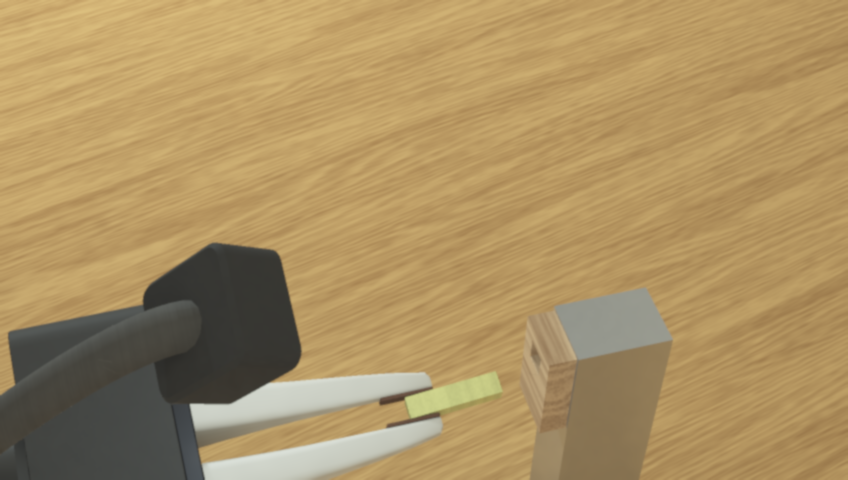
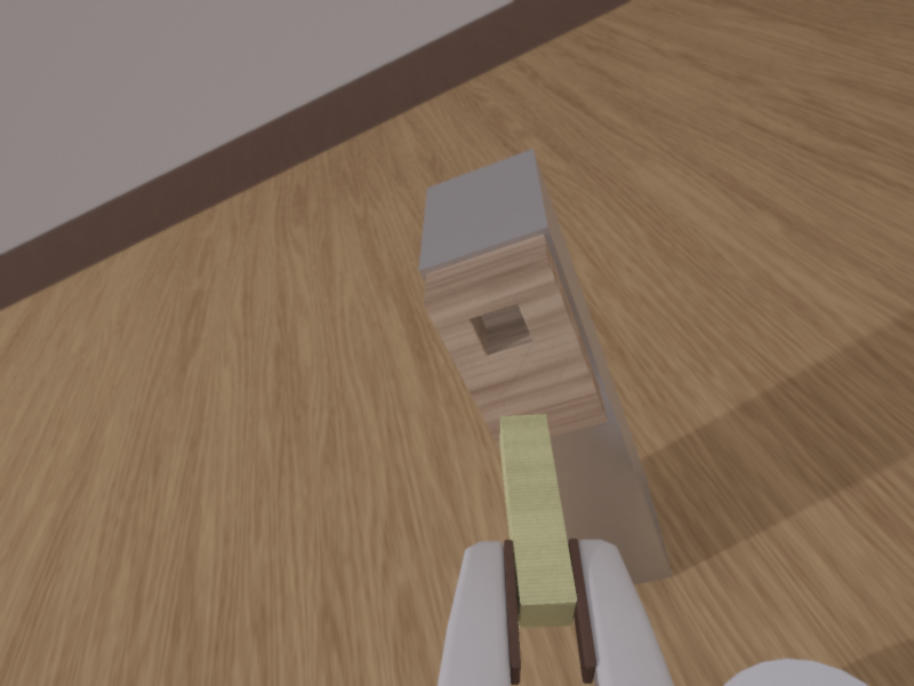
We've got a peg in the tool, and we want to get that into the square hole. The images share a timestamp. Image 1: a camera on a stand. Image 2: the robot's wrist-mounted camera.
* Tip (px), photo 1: [498, 384]
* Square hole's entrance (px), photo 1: [535, 357]
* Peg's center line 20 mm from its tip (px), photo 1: [443, 400]
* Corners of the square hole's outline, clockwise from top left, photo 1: [532, 340], [540, 359], [538, 375], [530, 356]
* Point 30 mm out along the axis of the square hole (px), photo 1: [451, 375]
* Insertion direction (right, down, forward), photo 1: [0.96, -0.18, 0.21]
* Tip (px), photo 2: [522, 428]
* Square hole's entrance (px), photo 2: [502, 331]
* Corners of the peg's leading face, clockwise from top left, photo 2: [500, 415], [545, 413], [543, 441], [499, 443]
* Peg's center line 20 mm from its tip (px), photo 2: [536, 531]
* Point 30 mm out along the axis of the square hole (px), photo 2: [510, 460]
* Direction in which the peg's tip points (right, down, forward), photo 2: [-0.05, -0.70, 0.71]
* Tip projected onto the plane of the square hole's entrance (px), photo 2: [518, 383]
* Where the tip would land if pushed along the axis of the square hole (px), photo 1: [531, 377]
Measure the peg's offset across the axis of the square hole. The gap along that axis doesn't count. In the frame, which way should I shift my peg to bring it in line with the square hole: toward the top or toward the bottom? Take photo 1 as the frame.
top
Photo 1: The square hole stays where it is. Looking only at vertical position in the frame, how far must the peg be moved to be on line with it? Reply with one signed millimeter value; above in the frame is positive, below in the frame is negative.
+6.3 mm
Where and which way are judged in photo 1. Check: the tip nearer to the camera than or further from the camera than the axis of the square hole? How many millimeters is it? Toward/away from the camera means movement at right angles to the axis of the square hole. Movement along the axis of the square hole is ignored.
10.8 mm further
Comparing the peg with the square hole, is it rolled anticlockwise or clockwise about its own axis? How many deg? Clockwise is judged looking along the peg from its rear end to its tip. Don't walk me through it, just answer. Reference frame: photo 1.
20 degrees clockwise
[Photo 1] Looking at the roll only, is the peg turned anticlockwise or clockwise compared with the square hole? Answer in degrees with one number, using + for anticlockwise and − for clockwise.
-20
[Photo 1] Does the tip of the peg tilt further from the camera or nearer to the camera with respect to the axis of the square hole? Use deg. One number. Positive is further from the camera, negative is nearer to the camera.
-5
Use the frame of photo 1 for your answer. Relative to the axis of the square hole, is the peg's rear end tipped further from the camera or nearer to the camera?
Further
